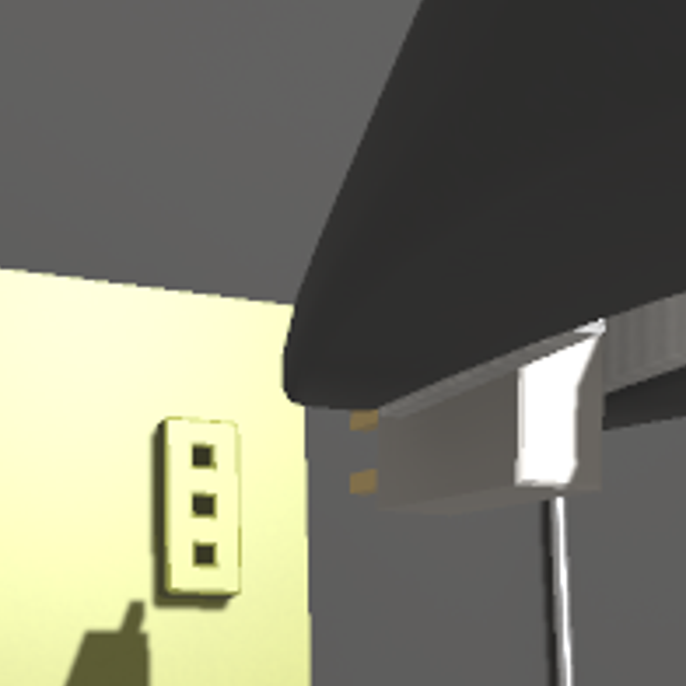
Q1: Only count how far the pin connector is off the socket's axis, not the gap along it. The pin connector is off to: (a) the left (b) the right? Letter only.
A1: b
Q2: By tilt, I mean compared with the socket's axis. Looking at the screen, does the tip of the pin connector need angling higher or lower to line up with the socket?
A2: Lower
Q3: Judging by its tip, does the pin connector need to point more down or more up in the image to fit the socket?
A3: down
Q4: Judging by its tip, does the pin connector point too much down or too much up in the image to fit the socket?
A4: up
